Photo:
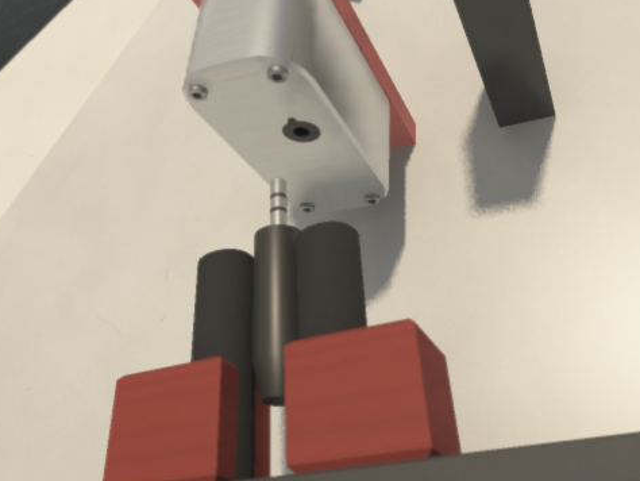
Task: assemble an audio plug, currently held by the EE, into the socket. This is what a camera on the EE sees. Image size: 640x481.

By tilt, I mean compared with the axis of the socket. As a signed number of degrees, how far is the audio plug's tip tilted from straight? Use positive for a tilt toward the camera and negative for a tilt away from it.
-6°
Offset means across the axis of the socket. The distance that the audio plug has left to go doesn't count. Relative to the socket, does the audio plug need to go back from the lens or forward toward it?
Forward toward the lens, 2.7 mm.
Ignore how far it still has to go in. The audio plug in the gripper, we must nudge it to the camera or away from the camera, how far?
To the camera, 2.7 mm.
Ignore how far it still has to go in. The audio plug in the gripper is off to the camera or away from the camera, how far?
Away from the camera, 2.7 mm.
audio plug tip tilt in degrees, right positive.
-6
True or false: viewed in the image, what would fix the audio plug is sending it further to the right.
True
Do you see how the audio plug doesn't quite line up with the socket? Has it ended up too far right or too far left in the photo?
It's ended up too far left.
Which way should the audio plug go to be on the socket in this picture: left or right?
right
